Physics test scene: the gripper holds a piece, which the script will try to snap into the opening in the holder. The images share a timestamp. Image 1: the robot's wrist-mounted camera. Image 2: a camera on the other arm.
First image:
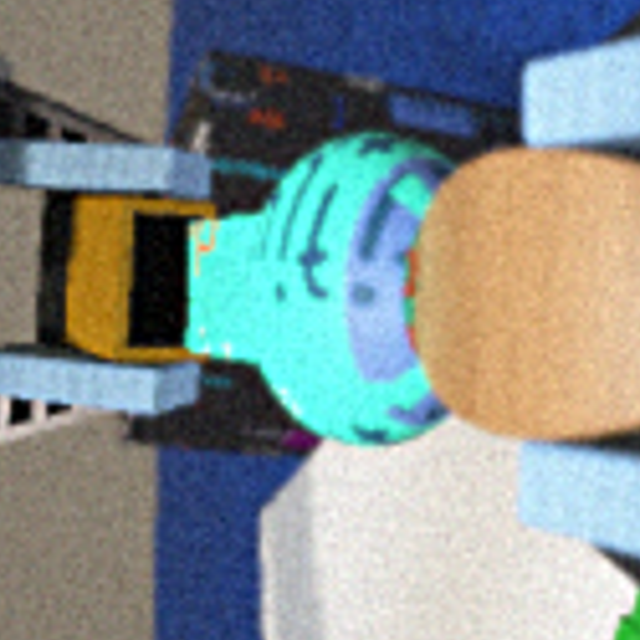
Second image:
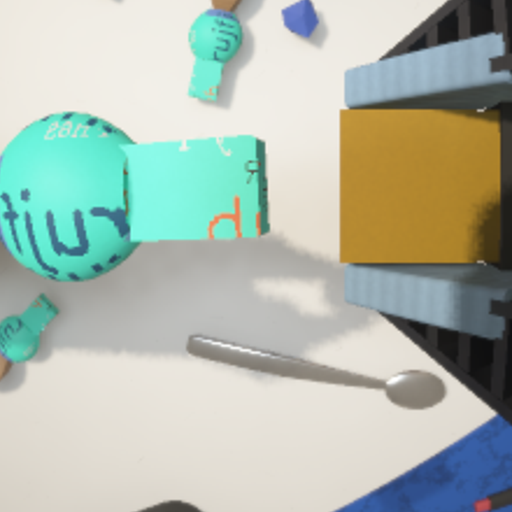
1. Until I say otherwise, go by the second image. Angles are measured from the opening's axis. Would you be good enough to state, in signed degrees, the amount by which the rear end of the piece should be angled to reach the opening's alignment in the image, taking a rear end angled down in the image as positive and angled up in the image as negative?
-3°

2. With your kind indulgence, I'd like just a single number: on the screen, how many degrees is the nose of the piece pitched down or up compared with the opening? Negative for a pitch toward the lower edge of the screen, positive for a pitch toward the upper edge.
+3°

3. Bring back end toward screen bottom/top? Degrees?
Toward screen top, 3°

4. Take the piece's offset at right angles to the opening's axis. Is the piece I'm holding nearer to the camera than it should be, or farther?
It's farther than it should be.

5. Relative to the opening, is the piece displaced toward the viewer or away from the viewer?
Away from the viewer
